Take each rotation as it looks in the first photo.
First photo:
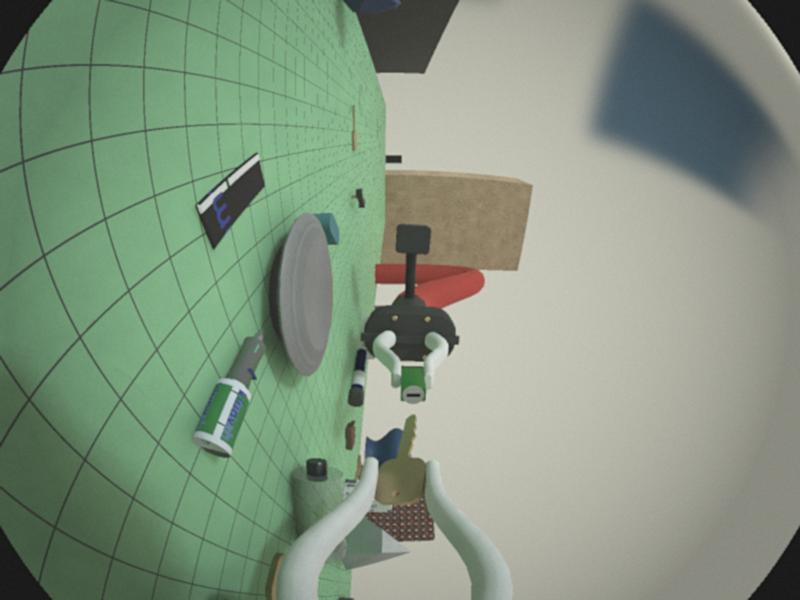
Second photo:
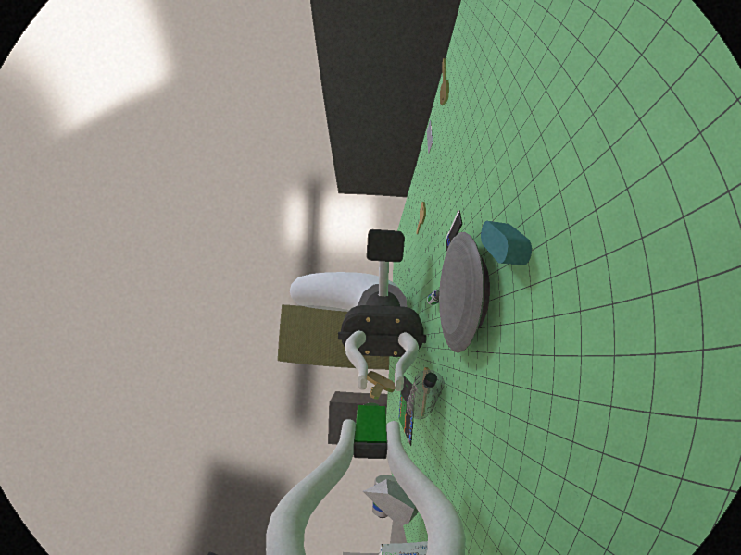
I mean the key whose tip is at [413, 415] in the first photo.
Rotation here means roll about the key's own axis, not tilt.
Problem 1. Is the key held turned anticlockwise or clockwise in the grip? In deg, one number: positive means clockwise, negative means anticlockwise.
-26
